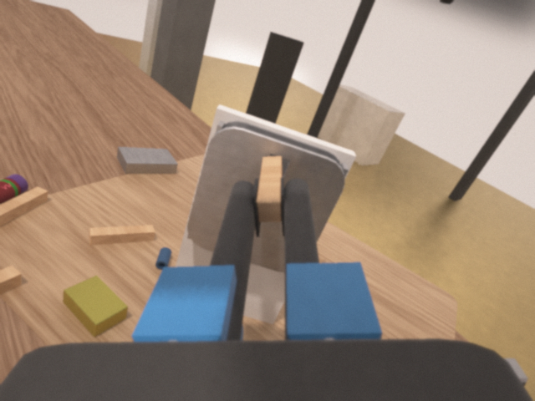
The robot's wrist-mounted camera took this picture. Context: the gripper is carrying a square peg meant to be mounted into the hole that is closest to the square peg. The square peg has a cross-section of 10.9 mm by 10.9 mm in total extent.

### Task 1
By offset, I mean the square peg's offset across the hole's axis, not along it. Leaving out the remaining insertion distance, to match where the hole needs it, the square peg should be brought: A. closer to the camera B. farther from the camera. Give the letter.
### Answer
B

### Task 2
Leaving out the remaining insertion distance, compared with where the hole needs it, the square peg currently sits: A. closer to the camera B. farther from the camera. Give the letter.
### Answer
A

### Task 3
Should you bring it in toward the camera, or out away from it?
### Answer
Out away from it

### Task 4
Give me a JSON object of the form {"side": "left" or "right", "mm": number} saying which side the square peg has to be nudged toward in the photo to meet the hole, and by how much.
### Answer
{"side": "right", "mm": 2.7}

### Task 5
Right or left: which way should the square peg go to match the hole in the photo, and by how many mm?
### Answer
Right, 2.7 mm

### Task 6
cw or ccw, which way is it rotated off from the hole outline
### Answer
ccw

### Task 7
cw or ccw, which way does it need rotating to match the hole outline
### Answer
cw

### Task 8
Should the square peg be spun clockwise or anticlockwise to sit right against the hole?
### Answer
clockwise
